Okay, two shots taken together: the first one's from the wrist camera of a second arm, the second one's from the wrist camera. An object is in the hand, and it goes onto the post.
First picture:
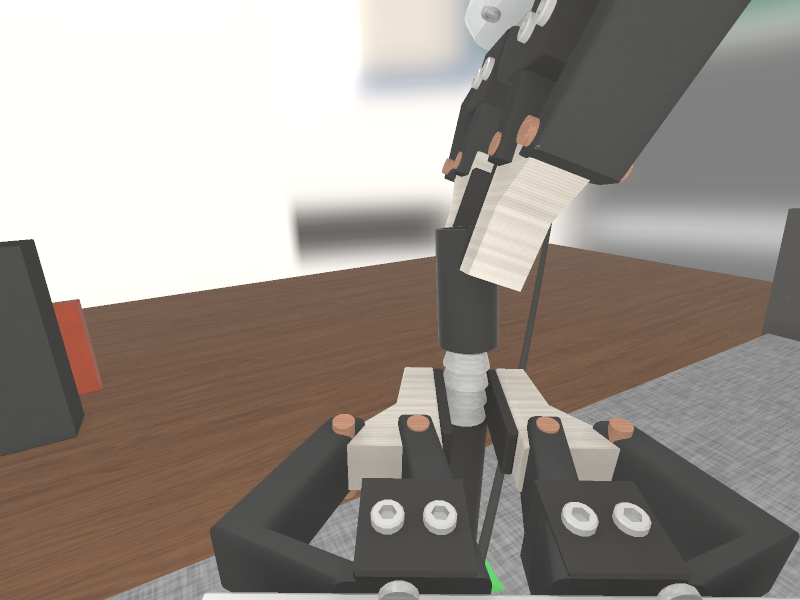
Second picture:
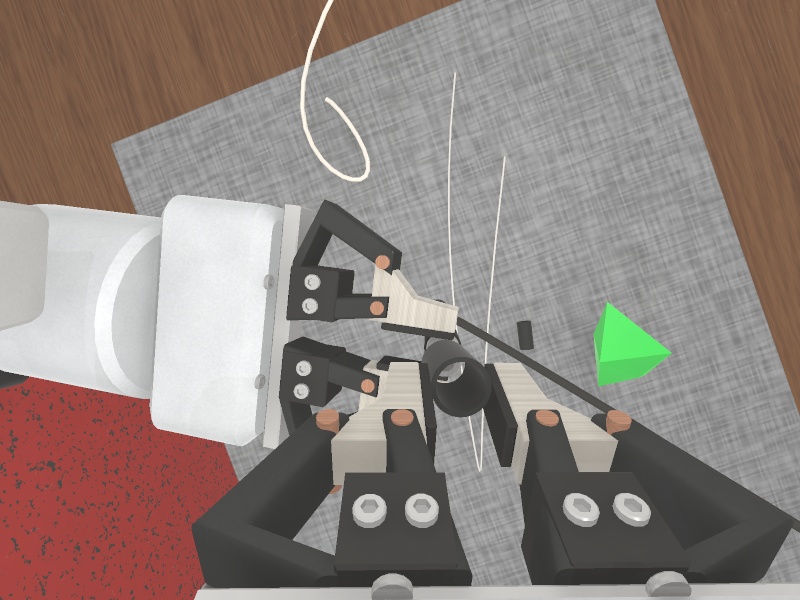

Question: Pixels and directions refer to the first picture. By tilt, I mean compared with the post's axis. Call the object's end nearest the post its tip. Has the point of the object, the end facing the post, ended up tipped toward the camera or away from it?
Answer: Toward the camera
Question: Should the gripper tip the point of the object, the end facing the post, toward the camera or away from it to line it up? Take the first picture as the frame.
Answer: Away from it
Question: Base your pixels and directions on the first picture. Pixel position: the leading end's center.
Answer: [468, 344]
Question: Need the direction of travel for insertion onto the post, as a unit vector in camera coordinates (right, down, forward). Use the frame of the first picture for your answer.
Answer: [-0.02, 0.96, 0.29]
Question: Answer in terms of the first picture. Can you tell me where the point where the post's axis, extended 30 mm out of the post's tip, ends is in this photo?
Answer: [476, 227]
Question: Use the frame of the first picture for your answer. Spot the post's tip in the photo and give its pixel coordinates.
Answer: [467, 347]
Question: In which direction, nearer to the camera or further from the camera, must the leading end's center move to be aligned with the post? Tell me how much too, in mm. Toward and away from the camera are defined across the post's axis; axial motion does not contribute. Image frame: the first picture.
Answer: 0.1 mm nearer
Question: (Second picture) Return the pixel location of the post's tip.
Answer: [445, 362]
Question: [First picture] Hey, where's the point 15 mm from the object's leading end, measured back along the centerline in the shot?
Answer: [467, 285]
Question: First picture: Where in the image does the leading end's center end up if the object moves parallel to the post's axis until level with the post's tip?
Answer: [468, 347]
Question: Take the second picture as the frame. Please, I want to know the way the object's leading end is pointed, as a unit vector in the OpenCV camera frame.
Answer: [-0.03, -0.05, 1.00]
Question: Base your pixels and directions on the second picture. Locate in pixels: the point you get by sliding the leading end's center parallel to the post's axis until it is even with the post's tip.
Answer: [445, 362]
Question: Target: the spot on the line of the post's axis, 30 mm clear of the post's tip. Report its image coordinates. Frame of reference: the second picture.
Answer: [450, 393]
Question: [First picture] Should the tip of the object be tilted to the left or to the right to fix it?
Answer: The tip should be tilted to the left.
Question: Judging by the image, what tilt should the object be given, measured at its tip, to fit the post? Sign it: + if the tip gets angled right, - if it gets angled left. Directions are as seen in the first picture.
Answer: -5°
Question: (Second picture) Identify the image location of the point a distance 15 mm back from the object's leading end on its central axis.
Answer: [452, 374]
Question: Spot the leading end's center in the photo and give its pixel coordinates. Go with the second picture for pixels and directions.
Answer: [445, 363]
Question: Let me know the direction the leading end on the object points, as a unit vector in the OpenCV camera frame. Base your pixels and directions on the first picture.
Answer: [0.05, 0.98, 0.21]
